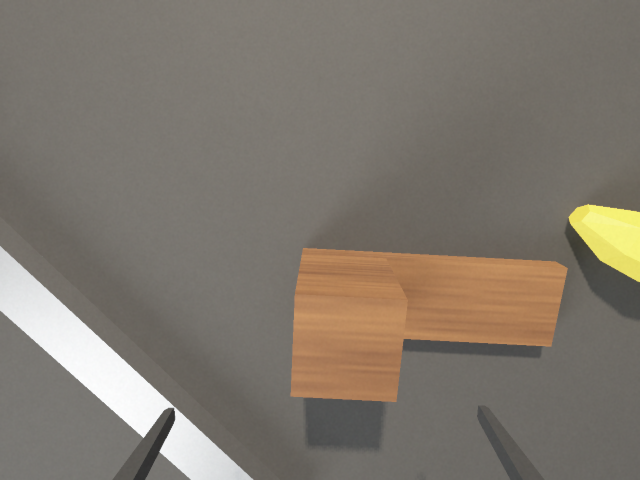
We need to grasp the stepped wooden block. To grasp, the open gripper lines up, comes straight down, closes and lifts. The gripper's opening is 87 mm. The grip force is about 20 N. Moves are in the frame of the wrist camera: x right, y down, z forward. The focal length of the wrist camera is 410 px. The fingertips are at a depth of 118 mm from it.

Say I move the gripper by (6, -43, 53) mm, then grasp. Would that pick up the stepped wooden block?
No
